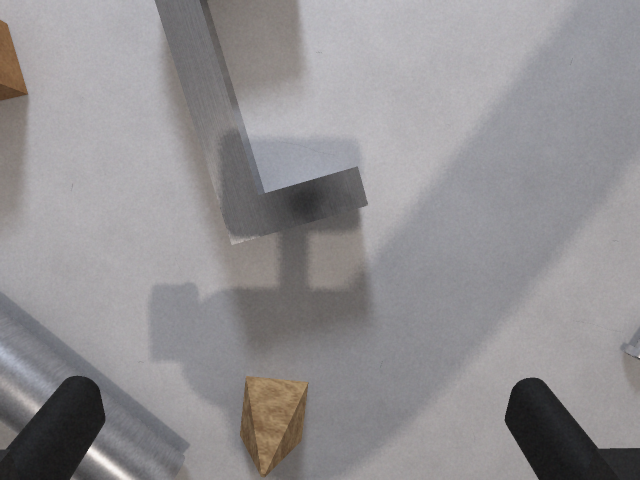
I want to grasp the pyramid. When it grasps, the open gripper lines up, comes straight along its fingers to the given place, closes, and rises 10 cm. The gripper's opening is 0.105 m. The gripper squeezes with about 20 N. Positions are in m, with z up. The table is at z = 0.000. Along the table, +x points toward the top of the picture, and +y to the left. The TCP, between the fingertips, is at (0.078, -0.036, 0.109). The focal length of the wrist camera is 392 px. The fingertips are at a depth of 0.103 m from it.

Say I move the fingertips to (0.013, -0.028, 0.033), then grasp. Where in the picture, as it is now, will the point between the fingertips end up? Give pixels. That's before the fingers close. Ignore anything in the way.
(291, 450)

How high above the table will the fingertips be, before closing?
0.033 m

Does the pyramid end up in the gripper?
Yes

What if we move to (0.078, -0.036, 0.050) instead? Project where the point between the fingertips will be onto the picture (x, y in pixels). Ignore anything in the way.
(308, 327)

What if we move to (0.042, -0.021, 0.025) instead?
(275, 384)
